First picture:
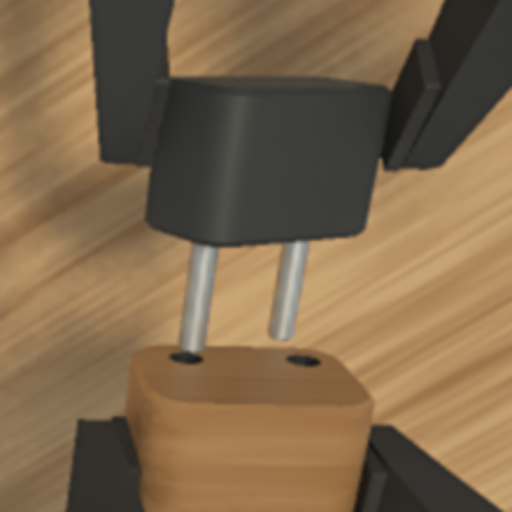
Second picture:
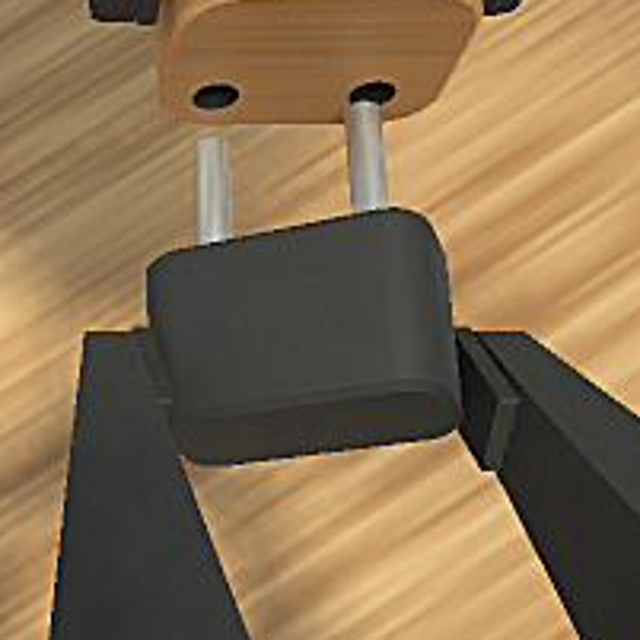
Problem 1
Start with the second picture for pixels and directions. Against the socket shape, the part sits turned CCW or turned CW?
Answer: CCW

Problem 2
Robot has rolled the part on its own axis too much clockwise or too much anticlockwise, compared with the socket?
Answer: anticlockwise

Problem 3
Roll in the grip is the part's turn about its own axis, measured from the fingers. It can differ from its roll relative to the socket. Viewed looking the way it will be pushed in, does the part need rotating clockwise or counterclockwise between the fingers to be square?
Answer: clockwise

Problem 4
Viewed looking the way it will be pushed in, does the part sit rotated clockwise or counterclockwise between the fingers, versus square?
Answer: counterclockwise

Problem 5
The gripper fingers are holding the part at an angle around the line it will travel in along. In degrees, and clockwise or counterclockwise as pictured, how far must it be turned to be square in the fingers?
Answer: 29 degrees, clockwise

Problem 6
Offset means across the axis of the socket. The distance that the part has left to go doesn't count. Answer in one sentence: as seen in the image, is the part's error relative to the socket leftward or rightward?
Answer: Its error is leftward.

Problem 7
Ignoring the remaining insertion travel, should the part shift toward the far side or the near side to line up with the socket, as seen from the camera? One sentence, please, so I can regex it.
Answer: It should shift toward the near side.
